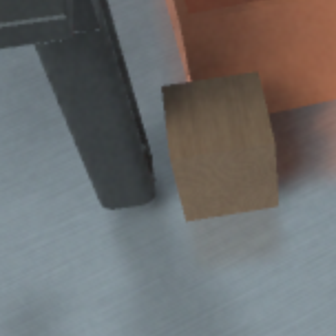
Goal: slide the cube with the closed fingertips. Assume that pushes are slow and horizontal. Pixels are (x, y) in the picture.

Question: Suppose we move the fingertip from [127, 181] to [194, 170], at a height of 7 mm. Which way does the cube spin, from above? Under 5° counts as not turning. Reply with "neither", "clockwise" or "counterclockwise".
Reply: neither
